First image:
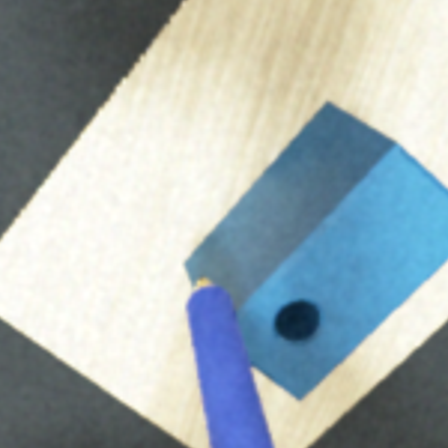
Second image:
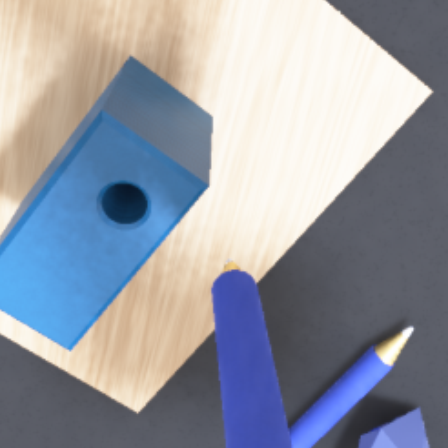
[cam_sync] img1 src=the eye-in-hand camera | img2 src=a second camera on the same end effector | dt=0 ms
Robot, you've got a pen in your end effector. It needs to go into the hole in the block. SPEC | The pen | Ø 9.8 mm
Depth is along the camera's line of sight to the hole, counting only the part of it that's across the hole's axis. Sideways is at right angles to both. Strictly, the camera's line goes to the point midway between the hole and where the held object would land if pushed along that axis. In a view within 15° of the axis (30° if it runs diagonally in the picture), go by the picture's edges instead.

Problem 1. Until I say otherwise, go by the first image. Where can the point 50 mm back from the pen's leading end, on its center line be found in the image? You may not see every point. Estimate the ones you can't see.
[230, 396]
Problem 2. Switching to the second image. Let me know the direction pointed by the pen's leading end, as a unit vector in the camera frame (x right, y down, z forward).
[-0.11, -0.34, 0.93]
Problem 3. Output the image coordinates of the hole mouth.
[123, 205]
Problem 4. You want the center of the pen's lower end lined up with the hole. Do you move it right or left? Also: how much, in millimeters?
Left, 25.7 mm
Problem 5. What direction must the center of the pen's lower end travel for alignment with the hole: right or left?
Left
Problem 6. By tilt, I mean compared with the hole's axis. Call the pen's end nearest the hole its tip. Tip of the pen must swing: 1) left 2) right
2
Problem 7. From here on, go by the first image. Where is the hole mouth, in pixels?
[298, 323]
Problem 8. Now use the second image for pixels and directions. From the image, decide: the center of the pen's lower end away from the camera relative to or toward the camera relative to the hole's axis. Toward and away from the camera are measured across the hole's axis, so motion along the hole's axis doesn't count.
Away
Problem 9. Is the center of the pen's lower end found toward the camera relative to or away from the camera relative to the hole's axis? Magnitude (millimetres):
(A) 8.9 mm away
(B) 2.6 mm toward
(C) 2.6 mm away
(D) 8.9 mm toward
A
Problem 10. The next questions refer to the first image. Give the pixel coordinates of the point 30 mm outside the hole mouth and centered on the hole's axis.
[338, 383]
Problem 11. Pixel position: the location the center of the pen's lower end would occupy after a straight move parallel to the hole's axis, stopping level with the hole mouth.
[200, 273]
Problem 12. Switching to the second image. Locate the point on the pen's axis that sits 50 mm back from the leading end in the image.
[250, 393]
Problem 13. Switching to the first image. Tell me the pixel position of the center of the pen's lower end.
[202, 278]
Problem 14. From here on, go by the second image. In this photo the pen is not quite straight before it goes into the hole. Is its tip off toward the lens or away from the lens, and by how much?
Away from the lens, 4°
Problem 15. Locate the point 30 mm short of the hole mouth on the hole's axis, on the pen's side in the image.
[103, 273]
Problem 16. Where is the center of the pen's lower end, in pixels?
[229, 260]
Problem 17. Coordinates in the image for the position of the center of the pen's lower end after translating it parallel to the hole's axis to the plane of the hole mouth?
[229, 253]
